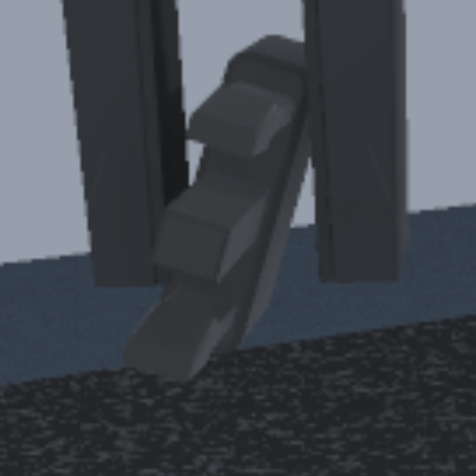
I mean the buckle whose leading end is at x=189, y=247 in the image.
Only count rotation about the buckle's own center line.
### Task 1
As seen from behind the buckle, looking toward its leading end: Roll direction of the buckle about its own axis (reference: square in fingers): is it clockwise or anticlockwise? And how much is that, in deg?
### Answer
Anticlockwise, 18.5°
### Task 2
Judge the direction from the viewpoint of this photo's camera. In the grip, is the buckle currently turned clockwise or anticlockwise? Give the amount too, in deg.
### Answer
Clockwise, 18.5°
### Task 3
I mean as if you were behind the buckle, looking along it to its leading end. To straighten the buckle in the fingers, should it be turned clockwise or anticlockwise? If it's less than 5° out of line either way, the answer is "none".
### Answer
Clockwise
